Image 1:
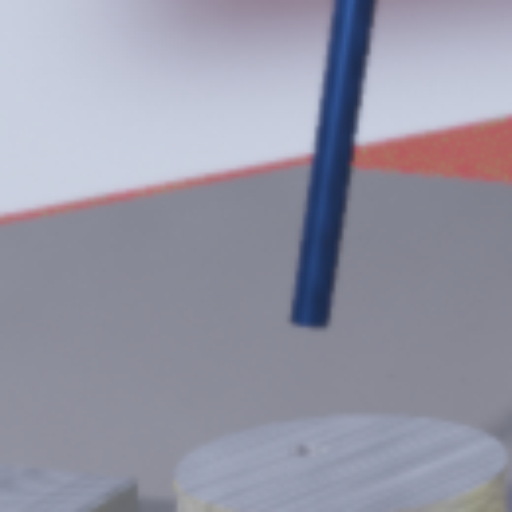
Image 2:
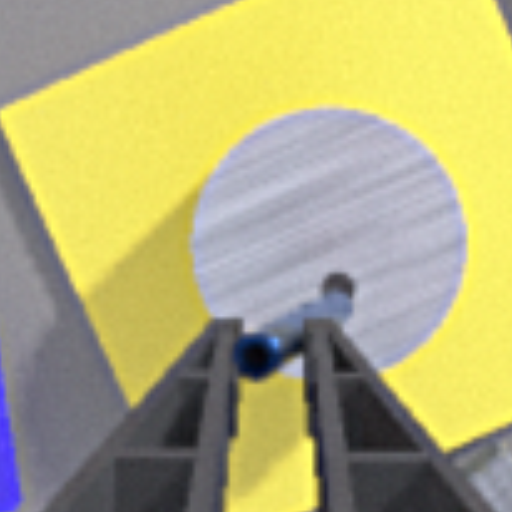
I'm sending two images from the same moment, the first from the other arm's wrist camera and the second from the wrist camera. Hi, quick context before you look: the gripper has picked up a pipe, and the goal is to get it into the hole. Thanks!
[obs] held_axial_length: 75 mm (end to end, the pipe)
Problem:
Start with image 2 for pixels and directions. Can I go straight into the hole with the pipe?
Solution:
Not yet. Swing the pipe's rear end 10° right, pivoting on its tip. Move the pipe 1 mm right and 1 mm toward the top of the picture. Then slide it straight in.
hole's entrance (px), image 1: (308, 450)
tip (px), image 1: (309, 324)
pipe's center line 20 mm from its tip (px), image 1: (327, 193)
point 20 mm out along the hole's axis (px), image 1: (304, 328)
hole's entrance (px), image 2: (338, 289)
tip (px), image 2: (335, 309)
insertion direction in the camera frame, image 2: [-0.01, -0.13, 0.99]
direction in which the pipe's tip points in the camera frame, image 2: [0.16, -0.09, 0.98]
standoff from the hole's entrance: 20 mm
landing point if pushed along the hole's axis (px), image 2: (330, 297)
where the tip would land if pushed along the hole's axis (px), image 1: (313, 446)
